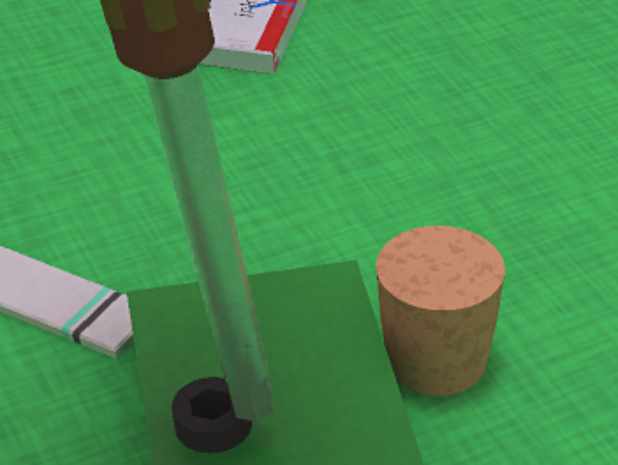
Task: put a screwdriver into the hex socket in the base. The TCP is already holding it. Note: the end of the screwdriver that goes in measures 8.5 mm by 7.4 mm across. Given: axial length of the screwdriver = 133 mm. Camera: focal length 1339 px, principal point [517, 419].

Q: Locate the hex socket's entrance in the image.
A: [210, 404]

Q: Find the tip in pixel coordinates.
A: [255, 408]

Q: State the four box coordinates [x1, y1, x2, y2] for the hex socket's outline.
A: [189, 389, 231, 419]

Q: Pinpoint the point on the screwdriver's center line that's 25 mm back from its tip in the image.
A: [231, 313]

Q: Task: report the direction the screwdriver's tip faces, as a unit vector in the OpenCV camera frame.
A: [0.03, 0.69, 0.72]

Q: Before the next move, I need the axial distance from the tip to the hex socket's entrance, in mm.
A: 1.6 mm

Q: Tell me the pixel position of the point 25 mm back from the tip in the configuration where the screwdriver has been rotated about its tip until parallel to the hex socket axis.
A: [245, 315]

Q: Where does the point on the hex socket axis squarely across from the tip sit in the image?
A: [209, 398]

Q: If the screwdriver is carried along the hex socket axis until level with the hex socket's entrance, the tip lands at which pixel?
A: [255, 414]

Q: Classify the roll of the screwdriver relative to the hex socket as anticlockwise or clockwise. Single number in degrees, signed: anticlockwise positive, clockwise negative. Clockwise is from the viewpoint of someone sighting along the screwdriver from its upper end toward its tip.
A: -4

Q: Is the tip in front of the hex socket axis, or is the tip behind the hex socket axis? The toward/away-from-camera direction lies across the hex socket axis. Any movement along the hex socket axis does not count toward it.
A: In front

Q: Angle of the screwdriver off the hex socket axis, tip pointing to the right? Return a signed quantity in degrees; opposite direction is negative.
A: +5

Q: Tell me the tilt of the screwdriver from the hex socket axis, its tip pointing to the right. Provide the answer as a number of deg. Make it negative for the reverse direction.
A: +5

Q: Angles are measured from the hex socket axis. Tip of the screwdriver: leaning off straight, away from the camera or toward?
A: Toward

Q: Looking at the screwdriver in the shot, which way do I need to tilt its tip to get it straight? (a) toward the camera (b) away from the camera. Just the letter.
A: b
